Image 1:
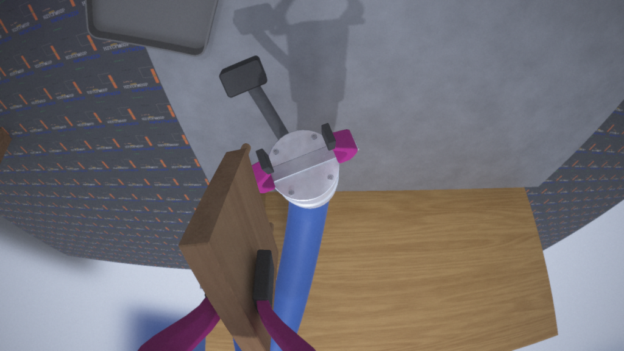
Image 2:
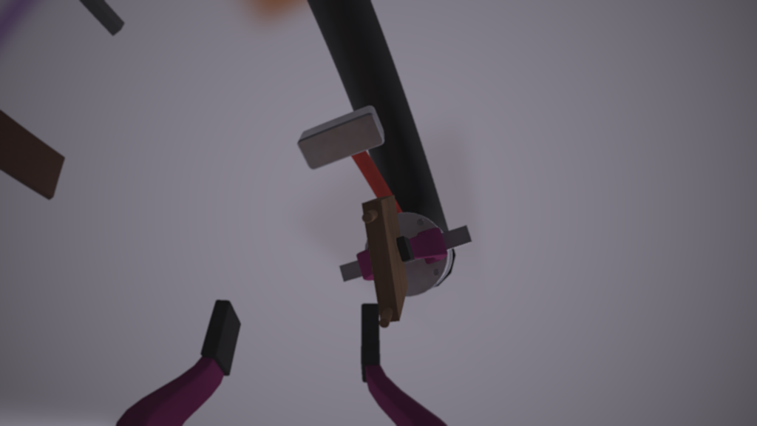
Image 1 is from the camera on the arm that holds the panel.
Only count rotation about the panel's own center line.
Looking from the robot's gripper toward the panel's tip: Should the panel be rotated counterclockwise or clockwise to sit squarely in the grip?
clockwise
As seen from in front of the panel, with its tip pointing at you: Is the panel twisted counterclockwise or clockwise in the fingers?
clockwise
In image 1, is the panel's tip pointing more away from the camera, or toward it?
away
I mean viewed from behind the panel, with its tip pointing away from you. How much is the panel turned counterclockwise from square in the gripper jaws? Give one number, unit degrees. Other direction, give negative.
10
